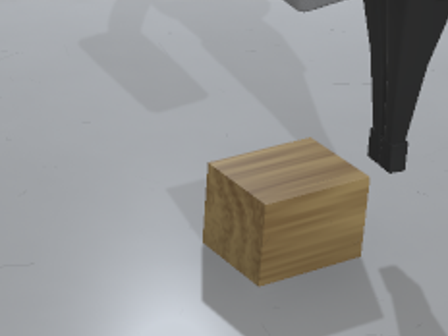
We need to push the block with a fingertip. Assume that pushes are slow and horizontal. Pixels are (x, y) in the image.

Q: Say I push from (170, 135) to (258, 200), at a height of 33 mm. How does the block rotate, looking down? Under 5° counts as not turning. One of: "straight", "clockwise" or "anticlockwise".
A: anticlockwise
